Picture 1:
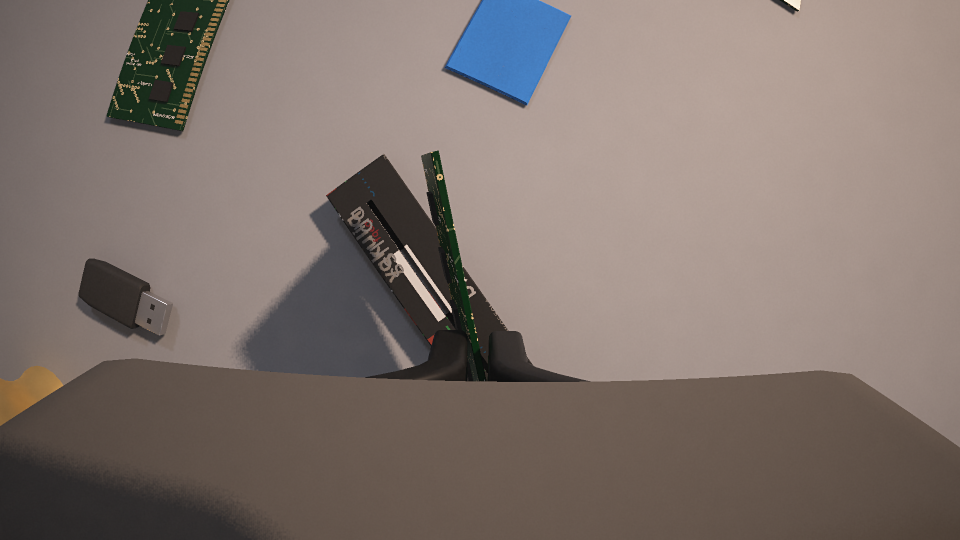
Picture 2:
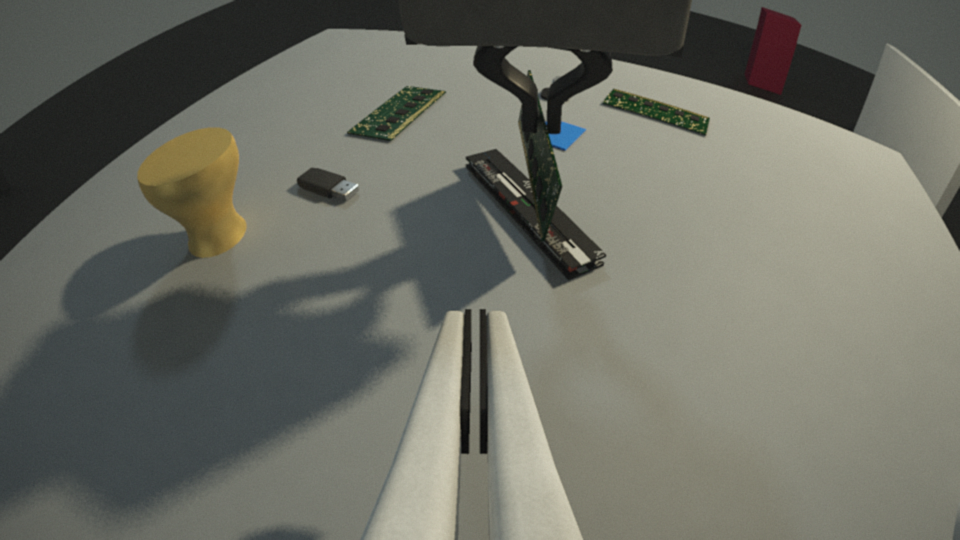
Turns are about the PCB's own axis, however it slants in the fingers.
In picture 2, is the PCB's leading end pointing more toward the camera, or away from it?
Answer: Away

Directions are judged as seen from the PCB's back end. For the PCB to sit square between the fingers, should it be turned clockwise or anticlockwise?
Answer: Clockwise
